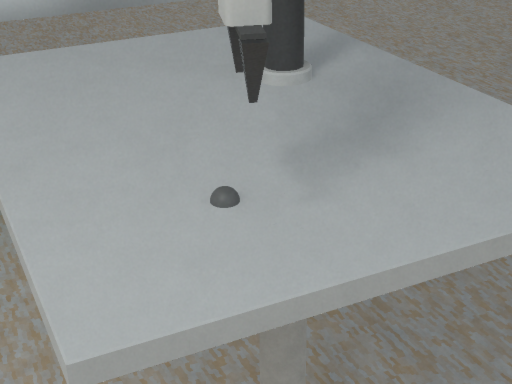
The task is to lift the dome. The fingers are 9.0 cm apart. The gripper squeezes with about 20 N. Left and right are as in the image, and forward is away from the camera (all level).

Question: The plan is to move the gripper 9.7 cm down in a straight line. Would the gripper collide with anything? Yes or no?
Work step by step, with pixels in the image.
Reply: Path of the gripper's tip: (245, 86) to (247, 175)
Height above the table: 13.4 cm to 3.8 cm
Nothing is in the way.
Answer: No
